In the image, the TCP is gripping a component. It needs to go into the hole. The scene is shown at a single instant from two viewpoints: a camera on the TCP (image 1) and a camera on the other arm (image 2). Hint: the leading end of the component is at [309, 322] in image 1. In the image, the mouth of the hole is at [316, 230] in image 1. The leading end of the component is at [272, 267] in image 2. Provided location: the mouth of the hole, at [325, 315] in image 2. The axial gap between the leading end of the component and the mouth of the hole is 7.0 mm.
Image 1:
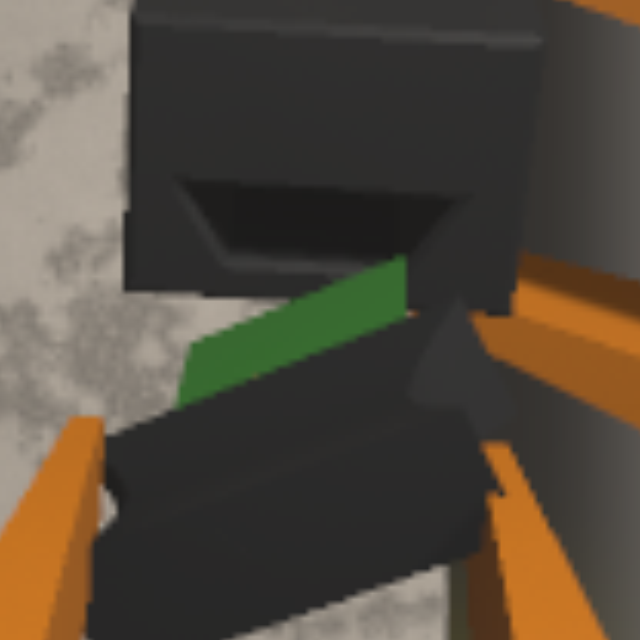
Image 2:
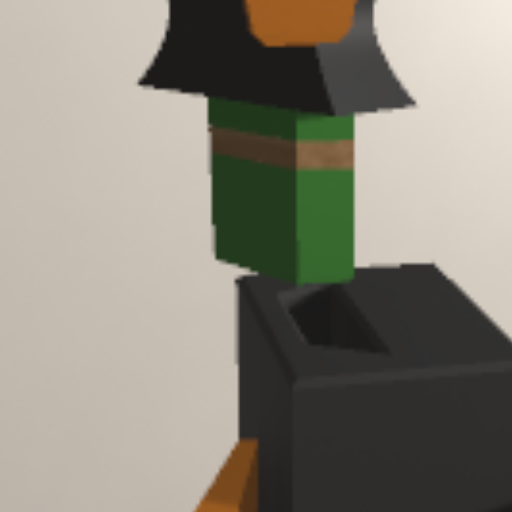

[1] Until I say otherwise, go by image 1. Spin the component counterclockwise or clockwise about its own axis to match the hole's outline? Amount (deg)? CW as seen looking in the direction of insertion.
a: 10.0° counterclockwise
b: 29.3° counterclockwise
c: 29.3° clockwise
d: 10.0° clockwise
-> c
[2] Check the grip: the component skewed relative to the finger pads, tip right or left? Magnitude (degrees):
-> 2.7° right
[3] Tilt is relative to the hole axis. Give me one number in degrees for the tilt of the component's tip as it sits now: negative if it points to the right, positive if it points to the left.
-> -2.7°
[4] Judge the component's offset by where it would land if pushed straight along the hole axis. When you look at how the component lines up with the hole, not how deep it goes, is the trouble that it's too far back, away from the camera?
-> Yes
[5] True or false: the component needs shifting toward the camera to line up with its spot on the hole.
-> True
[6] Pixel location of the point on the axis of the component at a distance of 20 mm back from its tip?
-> [296, 418]
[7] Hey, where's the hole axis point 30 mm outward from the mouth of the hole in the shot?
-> [313, 367]
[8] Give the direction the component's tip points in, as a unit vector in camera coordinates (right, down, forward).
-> [0.12, -0.43, 0.90]
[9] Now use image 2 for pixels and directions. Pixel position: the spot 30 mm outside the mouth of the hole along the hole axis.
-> [326, 88]
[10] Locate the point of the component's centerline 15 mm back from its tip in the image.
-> [270, 152]
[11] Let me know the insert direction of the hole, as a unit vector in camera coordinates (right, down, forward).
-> [-0.02, 0.93, 0.38]
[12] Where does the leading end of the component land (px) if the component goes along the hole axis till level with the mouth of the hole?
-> [273, 318]
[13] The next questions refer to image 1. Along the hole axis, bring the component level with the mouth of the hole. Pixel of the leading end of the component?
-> [310, 291]
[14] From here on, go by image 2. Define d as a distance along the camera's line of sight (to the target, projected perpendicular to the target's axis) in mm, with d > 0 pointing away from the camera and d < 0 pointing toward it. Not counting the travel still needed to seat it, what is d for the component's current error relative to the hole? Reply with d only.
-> -1.3
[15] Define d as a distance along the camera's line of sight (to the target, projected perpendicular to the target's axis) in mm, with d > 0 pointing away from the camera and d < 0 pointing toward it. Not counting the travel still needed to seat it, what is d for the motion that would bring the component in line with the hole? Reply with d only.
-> 1.3
